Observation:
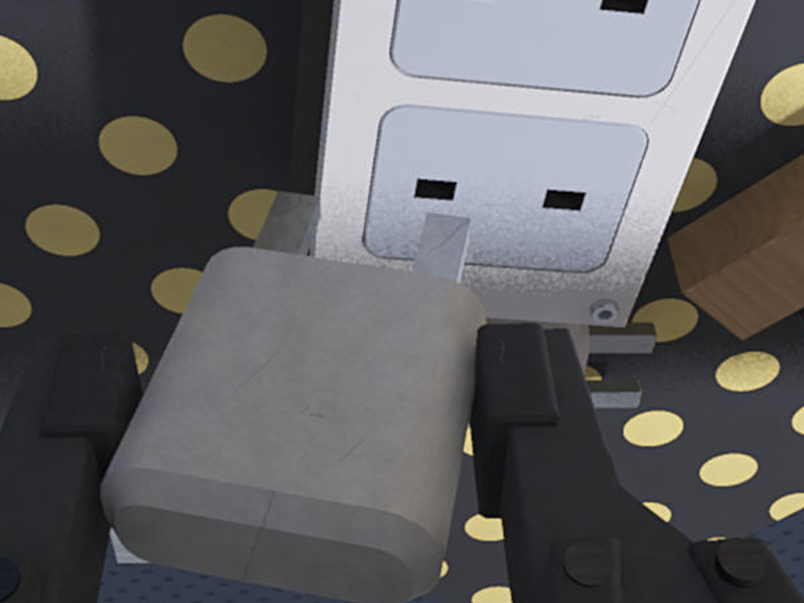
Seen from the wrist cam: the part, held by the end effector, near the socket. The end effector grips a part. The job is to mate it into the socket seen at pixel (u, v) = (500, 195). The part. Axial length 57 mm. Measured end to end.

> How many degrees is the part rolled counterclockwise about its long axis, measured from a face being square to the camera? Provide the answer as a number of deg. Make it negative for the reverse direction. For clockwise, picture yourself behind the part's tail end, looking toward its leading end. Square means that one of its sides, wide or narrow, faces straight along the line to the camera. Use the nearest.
13
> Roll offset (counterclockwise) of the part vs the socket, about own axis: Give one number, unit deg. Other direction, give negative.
6
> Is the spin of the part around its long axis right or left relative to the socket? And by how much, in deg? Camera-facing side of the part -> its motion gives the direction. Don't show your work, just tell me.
left, 6°
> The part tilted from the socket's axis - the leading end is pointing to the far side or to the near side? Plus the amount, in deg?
far side, 4°
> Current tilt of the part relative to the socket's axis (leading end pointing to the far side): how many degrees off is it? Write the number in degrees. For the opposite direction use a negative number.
4
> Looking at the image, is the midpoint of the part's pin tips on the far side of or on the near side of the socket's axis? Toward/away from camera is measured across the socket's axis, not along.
near side
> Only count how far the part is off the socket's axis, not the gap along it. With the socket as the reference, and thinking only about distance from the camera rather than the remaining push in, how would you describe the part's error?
Closer to the camera than the target
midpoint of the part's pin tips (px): (374, 212)
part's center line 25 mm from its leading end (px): (332, 338)
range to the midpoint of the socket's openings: 18.7 cm
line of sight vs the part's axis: 42°
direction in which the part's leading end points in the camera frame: [0.19, -0.60, 0.77]
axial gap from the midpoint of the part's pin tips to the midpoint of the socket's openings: 20.1 mm
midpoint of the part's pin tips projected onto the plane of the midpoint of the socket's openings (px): (374, 123)
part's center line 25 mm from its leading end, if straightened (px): (373, 349)
